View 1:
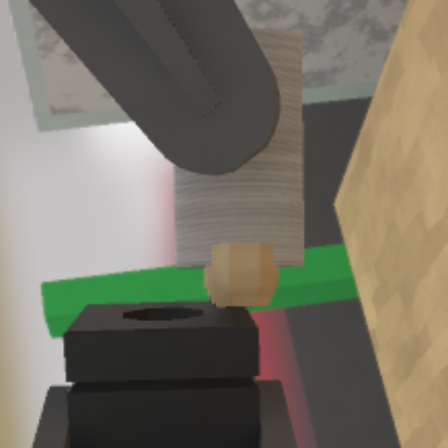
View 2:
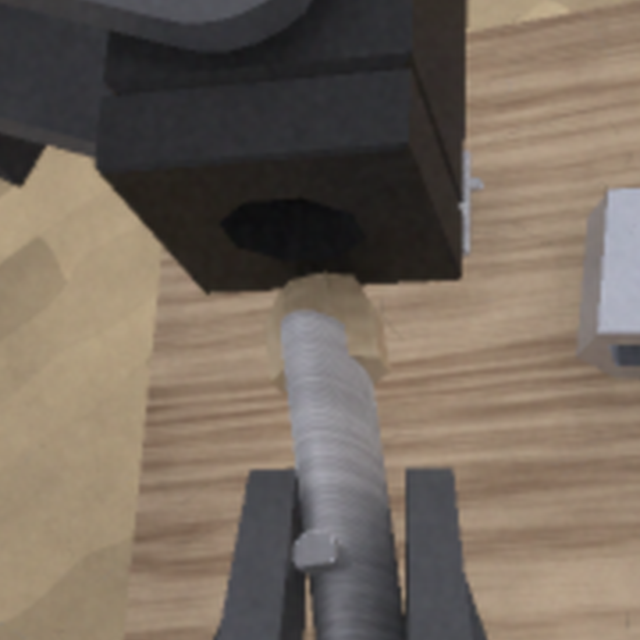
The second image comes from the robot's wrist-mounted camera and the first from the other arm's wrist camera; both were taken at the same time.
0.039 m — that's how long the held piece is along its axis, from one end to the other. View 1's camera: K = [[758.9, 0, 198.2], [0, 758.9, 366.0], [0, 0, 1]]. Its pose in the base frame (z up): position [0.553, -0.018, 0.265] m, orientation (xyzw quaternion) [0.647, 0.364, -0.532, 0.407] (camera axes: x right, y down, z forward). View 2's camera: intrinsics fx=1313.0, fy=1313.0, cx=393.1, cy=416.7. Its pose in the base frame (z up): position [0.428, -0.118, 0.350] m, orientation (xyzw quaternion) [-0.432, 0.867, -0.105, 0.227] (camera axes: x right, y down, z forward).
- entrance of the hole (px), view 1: (162, 313)
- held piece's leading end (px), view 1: (241, 306)
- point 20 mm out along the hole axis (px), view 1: (157, 175)
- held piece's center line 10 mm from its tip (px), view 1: (239, 238)
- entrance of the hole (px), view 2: (292, 231)
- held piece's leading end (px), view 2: (320, 291)
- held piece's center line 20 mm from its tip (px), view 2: (344, 489)
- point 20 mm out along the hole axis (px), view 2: (280, 449)
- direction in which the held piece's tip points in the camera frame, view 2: [-0.13, -0.94, 0.32]
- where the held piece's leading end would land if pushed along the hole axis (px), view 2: (320, 283)
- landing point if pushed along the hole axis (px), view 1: (241, 312)
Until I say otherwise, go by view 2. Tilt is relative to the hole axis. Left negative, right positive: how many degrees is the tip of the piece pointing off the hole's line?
-9°
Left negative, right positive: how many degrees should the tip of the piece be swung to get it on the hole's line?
9°
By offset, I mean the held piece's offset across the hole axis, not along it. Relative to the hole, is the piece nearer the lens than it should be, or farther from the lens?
Farther
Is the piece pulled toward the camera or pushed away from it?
pushed
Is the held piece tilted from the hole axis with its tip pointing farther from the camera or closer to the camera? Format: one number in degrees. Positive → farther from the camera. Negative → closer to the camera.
2
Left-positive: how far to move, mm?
2.8 mm
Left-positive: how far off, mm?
-2.8 mm
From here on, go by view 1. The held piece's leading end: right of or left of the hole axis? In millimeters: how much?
11.7 mm right
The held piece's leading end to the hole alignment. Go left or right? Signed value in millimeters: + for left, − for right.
11.7
